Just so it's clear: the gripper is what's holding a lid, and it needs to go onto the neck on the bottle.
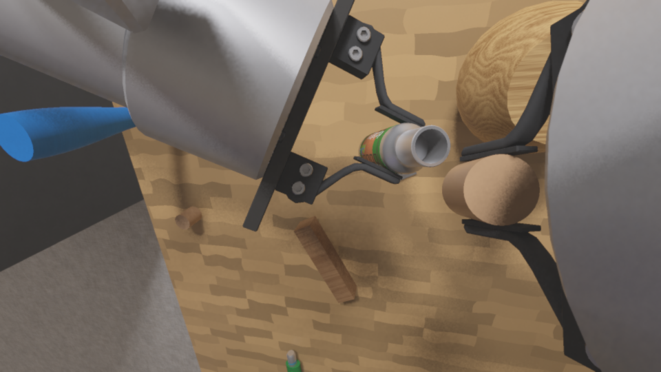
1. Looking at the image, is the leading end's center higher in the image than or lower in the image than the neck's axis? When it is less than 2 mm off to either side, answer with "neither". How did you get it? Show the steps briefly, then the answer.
Leading end at (470, 189), neck at (431, 146)
Gap along the axis ≈ 2.6 mm
Pushed straight on, it lands at (465, 189)
Its miss has a component of 40.9 px down in the image
Scale that way ≈ 2.85 px/mm
Offset = 40.9 / 2.85 = 14.4 mm
=> lower
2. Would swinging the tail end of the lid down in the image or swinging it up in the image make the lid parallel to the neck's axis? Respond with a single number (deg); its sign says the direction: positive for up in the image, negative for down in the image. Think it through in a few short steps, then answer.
Leading end at (470, 189)
20 mm back along its center line: (496, 189)
If it were straight, that would be at (514, 197)
The difference has a component of 6.5 px up in the image
At about 3.58 px/mm, that's 6.5 / 3.58 = 1.8 mm
Its tail end leans asin(1.8 / 20) = 5° that way, so its leading end points down in the image
=> -5
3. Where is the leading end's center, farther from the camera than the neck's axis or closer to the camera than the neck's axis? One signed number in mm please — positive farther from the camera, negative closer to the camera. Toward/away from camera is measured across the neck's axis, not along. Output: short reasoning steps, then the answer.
Leading end at (470, 189), neck at (431, 146)
Gap along the axis ≈ 2.6 mm
Pushed straight on, it lands at (465, 189)
Its miss has a component of 38.2 px farther from the camera
Scale that way ≈ 2.66 px/mm
Offset = 38.2 / 2.66 = 14.4 mm
=> 14.4
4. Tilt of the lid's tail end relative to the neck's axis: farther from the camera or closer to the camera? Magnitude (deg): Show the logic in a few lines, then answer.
Leading end at (470, 189)
20 mm back along its center line: (496, 189)
If it were straight, that would be at (514, 197)
The difference has a component of 16.4 px closer to the camera
At about 3.27 px/mm, that's 16.4 / 3.27 = 5.0 mm
Its tail end leans asin(5.0 / 20) = 14° that way, so its leading end points farther from the camera
=> closer, 14 degrees
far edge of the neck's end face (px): (450, 147)
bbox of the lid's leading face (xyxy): [441, 162, 499, 217]
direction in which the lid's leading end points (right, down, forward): [0.13, 0.01, 0.99]
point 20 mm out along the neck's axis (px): (466, 142)
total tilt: 15 degrees
